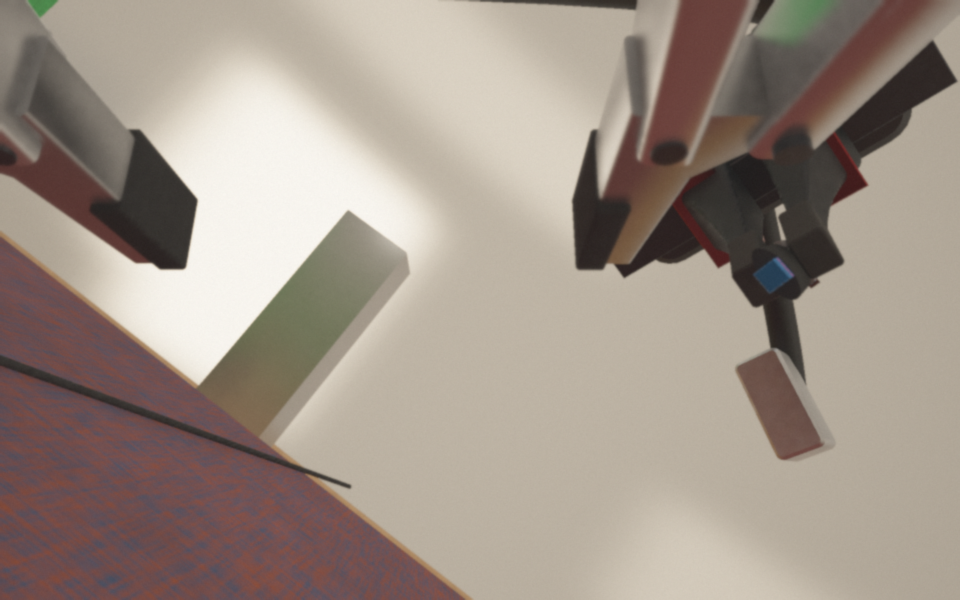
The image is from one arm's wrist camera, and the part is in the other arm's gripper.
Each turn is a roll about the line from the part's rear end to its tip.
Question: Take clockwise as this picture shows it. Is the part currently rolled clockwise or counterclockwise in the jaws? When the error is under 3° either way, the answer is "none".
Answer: Counterclockwise
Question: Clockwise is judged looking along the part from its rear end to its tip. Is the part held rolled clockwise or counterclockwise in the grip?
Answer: Clockwise
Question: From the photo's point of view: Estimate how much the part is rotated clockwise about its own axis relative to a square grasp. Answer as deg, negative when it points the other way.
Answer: -9
